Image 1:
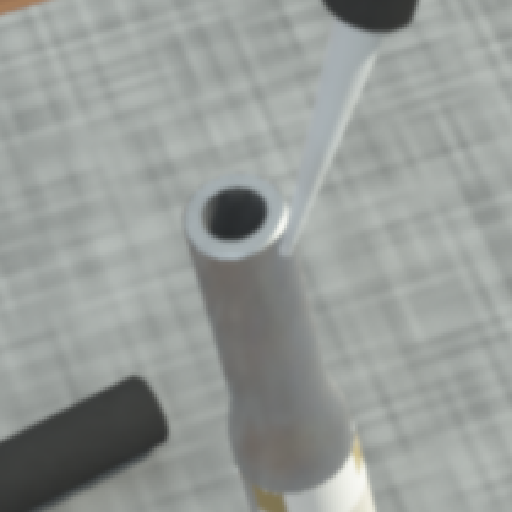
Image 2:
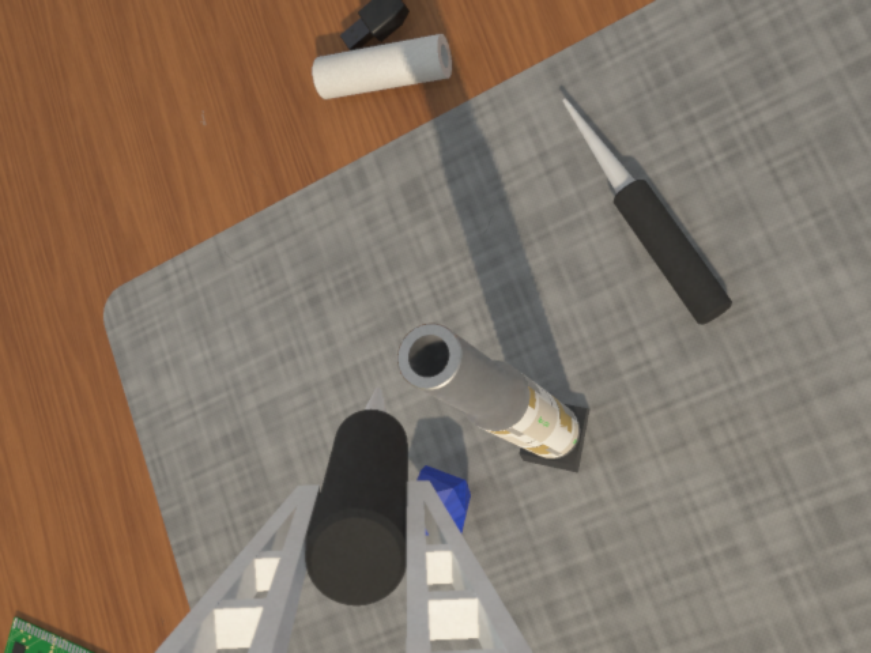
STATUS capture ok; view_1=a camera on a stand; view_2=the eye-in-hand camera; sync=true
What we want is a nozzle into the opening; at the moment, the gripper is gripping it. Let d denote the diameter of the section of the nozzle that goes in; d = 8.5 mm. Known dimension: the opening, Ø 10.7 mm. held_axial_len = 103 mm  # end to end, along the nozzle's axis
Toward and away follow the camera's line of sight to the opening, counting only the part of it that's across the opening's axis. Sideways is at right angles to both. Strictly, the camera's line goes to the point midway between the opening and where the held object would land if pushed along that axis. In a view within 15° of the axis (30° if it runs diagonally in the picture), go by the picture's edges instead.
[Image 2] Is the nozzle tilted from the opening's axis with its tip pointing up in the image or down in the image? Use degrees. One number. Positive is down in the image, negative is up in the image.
-11

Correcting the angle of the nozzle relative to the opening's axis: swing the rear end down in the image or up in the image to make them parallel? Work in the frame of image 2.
Up

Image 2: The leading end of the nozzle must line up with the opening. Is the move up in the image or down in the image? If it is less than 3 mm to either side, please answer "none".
Up

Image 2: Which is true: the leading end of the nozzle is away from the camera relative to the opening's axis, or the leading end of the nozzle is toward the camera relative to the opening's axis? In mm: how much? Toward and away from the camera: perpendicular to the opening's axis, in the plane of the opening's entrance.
Away, 5.9 mm

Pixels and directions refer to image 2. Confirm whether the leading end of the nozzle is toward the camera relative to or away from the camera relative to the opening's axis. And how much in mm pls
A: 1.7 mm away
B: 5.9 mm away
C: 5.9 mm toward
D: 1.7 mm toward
B

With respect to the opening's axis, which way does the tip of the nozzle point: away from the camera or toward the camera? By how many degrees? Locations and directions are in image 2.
Away, 28°

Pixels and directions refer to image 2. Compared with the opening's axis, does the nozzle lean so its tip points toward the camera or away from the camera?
Away

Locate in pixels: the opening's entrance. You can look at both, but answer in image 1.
(234, 213)

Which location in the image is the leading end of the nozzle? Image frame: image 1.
(285, 253)

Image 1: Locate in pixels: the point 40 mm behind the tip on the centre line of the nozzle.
(355, 38)

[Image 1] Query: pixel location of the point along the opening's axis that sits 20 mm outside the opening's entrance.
(213, 135)

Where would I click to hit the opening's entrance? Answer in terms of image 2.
(428, 356)

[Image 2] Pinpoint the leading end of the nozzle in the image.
(378, 391)

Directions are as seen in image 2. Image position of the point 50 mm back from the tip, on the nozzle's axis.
(370, 450)

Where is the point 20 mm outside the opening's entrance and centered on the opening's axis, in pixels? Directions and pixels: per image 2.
(400, 338)

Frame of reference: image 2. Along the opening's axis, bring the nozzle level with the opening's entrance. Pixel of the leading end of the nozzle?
(384, 393)

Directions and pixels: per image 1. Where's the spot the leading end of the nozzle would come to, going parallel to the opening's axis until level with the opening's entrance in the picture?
(289, 268)

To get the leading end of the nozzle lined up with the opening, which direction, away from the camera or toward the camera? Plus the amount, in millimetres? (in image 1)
Away, 13.1 mm
